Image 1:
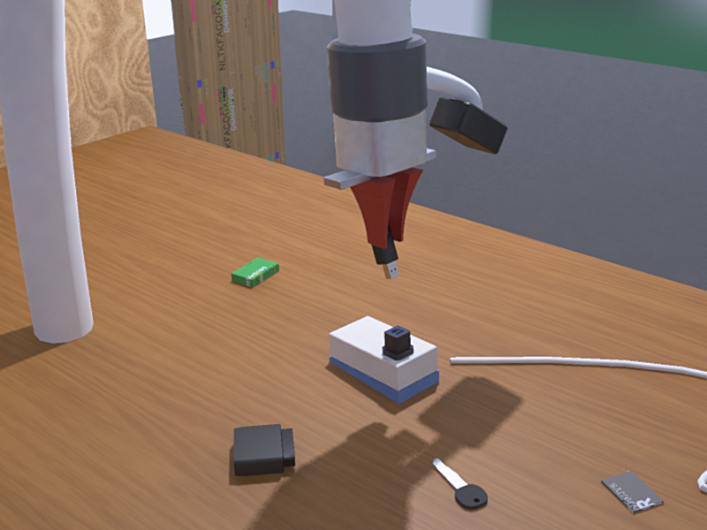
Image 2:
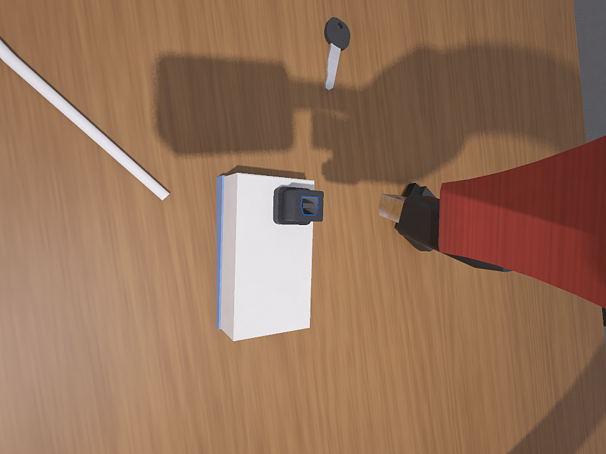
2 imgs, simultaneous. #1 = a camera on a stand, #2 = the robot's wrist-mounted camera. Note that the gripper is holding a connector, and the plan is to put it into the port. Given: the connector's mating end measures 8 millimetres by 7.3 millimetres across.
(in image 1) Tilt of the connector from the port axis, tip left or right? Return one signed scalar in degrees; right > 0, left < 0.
+12
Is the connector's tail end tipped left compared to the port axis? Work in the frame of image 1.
yes
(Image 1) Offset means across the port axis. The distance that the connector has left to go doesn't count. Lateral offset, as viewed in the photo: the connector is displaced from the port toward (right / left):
Left
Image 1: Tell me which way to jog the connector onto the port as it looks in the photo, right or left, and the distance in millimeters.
Right, 2.1 millimeters
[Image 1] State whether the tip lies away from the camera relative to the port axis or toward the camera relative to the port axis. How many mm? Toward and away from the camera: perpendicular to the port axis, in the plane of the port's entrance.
toward, 1.7 mm
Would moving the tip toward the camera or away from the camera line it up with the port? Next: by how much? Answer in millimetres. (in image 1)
away, 1.7 mm
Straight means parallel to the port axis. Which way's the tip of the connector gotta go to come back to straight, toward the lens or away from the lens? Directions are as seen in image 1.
Away
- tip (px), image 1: (391,277)
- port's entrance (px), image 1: (397,331)
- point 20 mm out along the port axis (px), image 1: (396,307)
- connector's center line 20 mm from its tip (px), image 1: (384,251)
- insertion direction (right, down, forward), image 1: [0.06, 0.92, 0.39]
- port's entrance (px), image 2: (309,205)
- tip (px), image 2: (386,204)
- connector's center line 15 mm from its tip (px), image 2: (422,217)
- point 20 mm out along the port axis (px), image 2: (336,205)
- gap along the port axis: 44.7 mm
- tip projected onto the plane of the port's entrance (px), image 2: (314,206)
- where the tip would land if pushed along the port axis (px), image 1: (394,332)
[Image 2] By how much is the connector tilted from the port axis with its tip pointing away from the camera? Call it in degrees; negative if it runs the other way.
-1
